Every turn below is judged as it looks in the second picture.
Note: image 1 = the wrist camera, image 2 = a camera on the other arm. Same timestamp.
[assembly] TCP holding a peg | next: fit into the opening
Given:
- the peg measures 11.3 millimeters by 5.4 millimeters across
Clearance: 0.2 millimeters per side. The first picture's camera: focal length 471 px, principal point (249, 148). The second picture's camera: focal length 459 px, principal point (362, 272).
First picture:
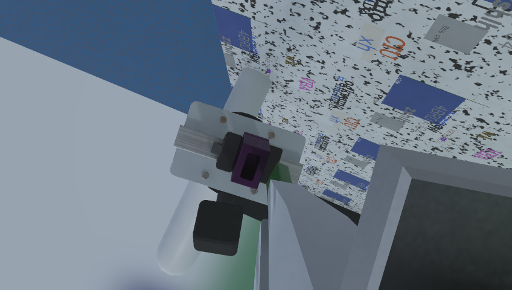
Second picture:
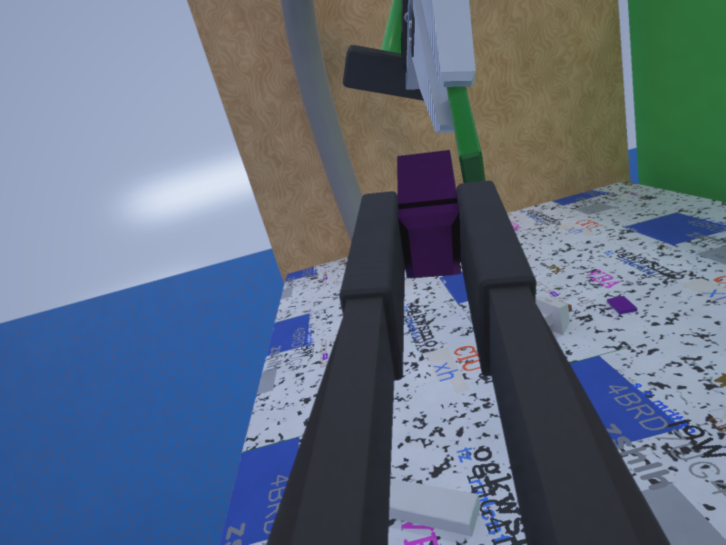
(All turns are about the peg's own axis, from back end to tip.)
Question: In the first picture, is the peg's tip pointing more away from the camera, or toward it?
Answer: away

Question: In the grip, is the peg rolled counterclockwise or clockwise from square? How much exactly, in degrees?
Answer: 14° counterclockwise
